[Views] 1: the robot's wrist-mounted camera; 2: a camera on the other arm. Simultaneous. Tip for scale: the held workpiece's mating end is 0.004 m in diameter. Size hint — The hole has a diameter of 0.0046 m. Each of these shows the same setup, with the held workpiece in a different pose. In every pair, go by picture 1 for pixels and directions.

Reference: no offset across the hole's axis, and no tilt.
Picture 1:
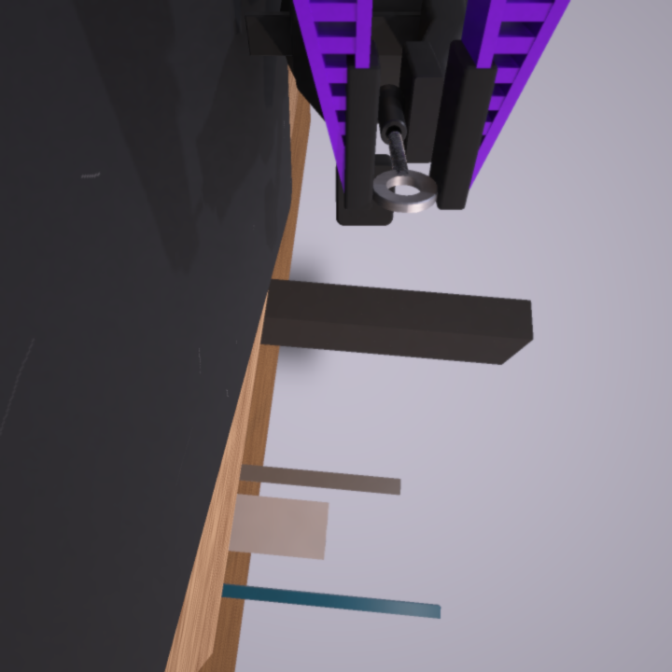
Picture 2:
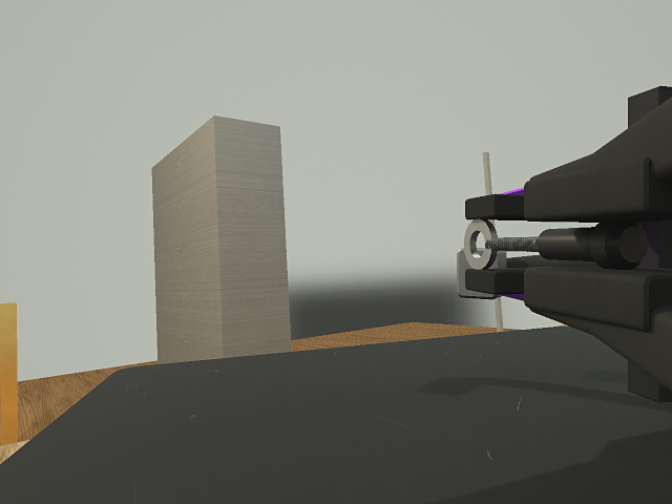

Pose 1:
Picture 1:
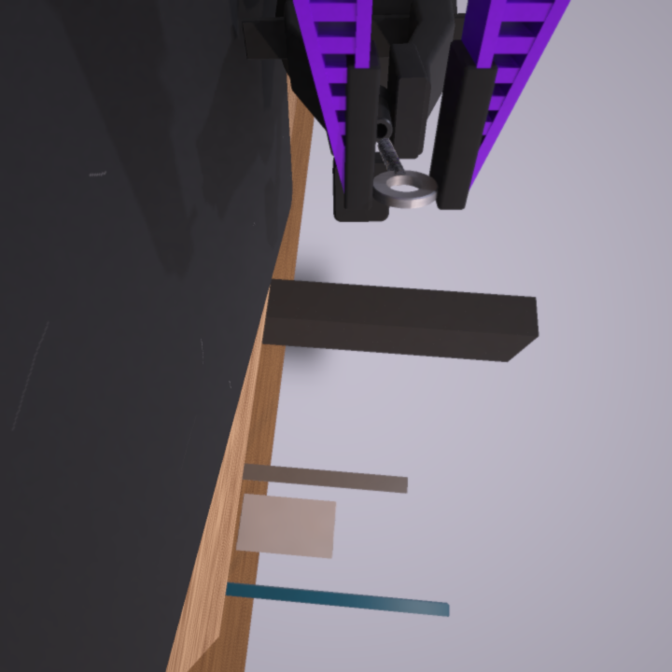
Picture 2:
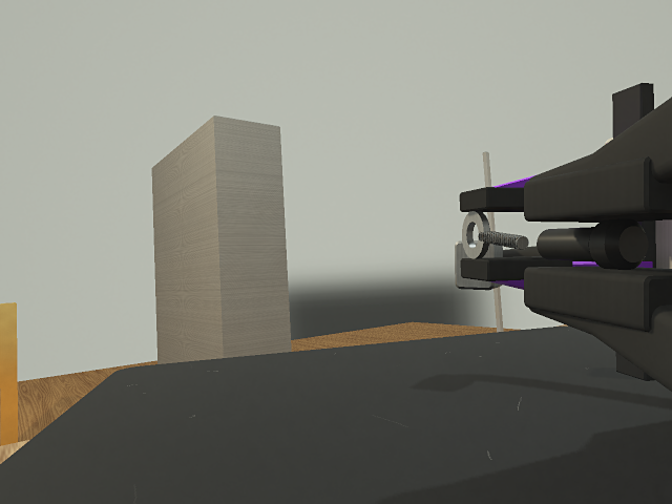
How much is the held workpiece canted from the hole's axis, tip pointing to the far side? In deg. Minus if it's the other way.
3.6
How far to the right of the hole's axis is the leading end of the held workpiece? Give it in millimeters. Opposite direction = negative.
0.6
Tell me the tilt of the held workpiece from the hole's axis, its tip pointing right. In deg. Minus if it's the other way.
-6.6
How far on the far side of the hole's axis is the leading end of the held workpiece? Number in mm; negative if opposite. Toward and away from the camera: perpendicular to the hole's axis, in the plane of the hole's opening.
-1.1

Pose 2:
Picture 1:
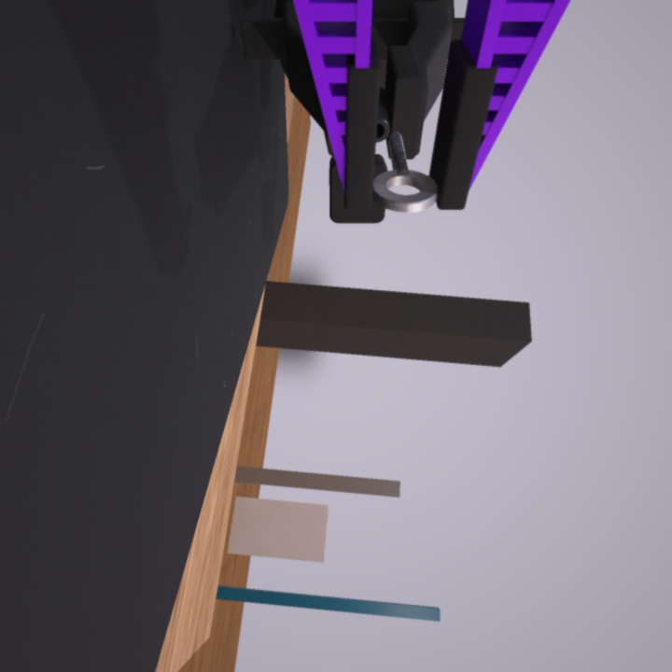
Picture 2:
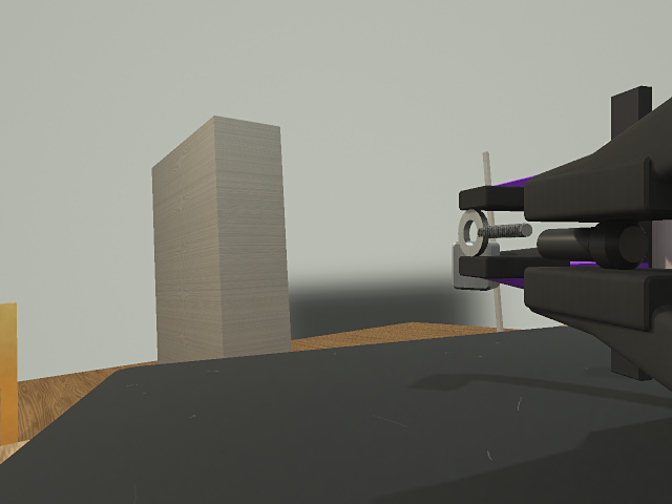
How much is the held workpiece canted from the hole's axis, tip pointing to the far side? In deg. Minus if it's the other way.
0.1
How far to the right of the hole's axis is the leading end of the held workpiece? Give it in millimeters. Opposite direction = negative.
4.7
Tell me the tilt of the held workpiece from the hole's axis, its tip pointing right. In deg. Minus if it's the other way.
0.3
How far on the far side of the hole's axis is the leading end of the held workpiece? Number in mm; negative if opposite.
-2.4
